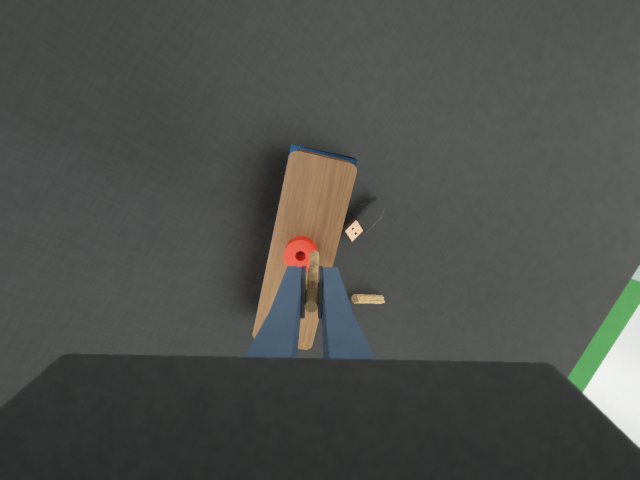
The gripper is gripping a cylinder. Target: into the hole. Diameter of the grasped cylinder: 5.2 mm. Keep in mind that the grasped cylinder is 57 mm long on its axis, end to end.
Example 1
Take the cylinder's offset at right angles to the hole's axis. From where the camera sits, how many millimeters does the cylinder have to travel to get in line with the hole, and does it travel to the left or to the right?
7.6 mm, to the left
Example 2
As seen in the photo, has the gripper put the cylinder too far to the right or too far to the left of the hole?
It has put it too far to the right.
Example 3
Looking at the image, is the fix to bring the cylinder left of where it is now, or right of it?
The fix is to bring it left.
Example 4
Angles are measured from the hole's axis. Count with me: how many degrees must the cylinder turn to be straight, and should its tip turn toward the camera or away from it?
3 degrees, away from the camera.
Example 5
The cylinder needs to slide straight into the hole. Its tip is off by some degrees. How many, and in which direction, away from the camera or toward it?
3 degrees, toward the camera.
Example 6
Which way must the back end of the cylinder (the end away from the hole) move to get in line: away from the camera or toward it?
Toward it
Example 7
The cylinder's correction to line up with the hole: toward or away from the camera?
Away
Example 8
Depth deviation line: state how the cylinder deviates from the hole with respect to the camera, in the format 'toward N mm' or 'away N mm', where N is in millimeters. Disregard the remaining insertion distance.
toward 3.1 mm
